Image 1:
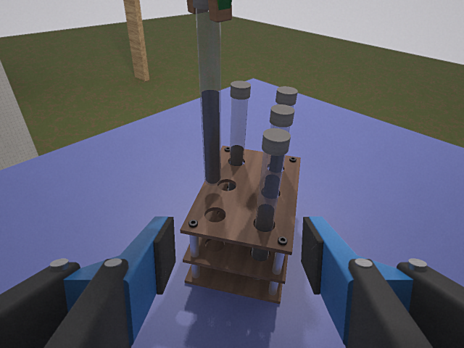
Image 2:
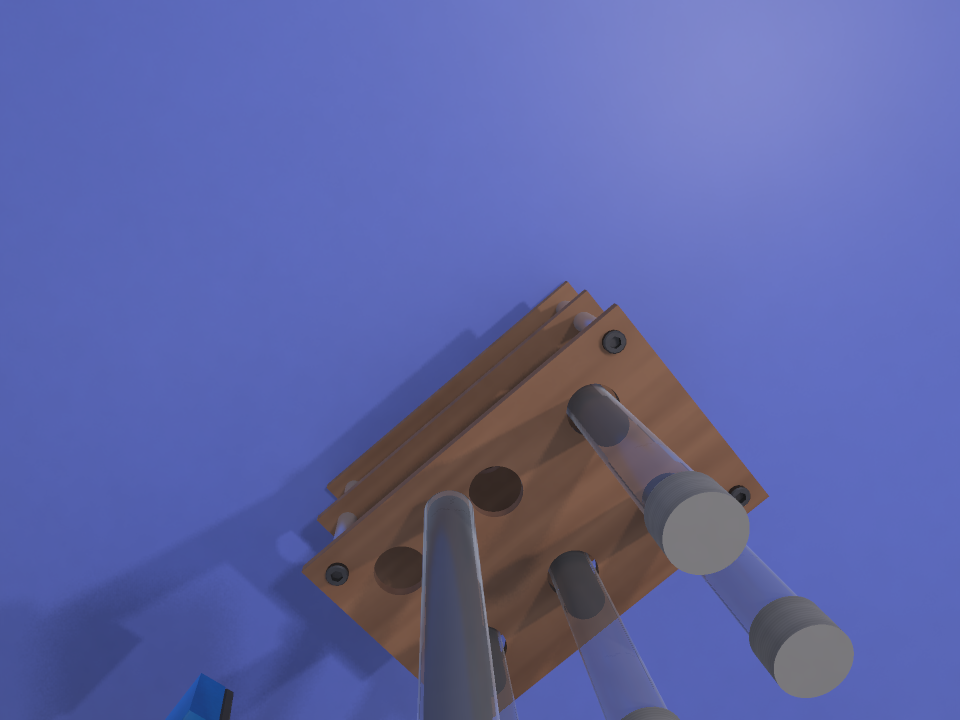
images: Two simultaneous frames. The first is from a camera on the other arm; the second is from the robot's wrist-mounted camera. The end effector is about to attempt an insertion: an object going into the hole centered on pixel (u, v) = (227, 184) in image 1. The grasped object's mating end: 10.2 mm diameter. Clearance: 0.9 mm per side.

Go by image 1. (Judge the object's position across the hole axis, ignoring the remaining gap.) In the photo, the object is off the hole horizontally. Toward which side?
The left side

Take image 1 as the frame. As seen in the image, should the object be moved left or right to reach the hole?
Right

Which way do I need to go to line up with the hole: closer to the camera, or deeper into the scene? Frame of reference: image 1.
Deeper into the scene.

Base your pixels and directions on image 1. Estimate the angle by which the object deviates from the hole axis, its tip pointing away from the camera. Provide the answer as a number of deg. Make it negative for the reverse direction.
+2

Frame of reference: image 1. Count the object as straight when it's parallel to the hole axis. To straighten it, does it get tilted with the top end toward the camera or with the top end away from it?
Top away
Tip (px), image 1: [212, 180]
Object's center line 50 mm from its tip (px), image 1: [210, 103]
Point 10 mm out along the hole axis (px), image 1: [227, 172]
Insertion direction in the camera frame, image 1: [-0.05, 0.80, 0.59]
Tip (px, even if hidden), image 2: [448, 511]
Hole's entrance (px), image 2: [496, 491]
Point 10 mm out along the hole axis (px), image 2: [502, 512]
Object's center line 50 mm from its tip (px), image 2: [456, 687]
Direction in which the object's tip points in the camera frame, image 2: [-0.07, -0.24, 0.97]
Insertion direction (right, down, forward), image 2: [-0.10, -0.23, 0.97]
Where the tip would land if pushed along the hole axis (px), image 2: [446, 494]
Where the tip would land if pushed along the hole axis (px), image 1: [212, 191]
